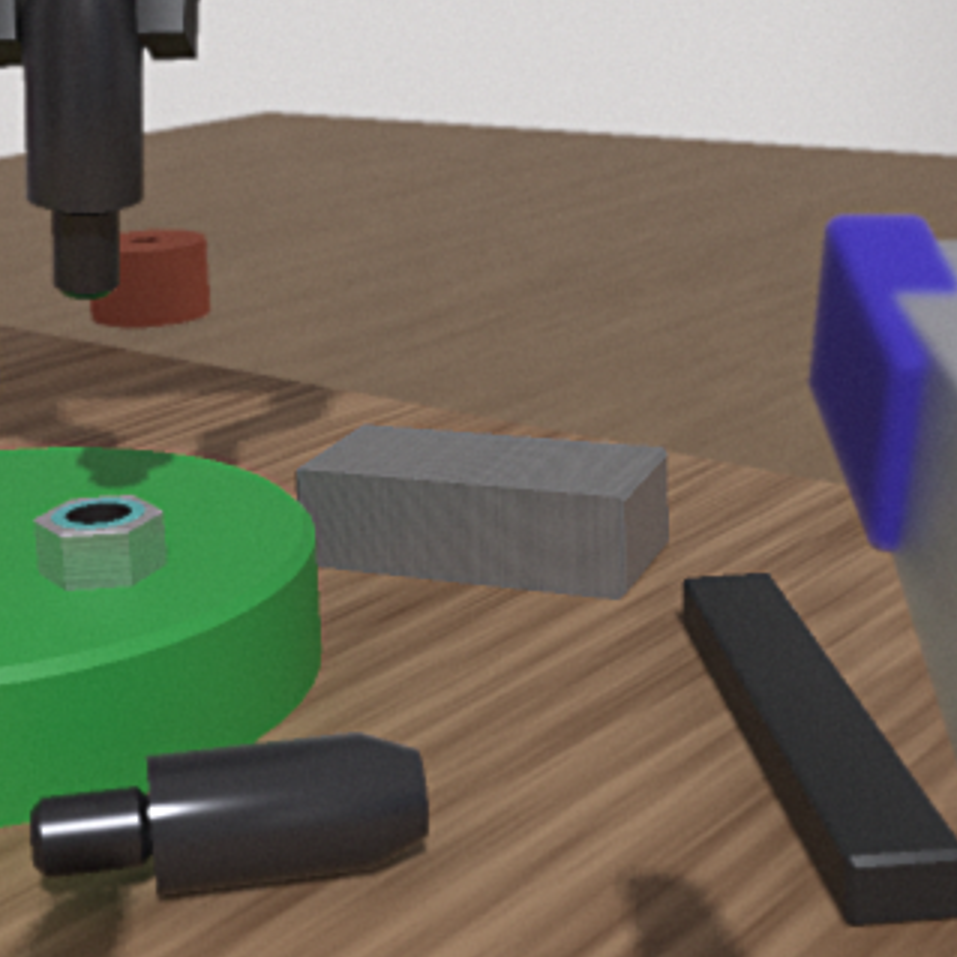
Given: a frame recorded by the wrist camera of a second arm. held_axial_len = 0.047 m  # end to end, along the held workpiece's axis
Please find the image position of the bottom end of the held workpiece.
(86, 292)

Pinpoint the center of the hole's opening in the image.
(98, 513)

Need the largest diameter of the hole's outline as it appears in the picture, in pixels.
68 px

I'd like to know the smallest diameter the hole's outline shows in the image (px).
21 px

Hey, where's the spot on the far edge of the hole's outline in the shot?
(97, 503)

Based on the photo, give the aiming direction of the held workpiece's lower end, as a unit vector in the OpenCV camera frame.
[-0.04, 0.95, 0.31]

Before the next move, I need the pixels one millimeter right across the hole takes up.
7.0

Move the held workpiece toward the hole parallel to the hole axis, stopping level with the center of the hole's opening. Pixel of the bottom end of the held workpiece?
(104, 510)

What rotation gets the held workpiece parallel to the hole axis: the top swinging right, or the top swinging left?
Left

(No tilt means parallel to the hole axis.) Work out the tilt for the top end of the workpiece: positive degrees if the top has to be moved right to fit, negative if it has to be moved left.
-4°

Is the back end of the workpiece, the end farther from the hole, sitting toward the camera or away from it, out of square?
Toward the camera

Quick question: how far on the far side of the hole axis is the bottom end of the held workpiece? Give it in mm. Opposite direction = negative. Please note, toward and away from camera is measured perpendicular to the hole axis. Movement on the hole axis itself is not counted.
1
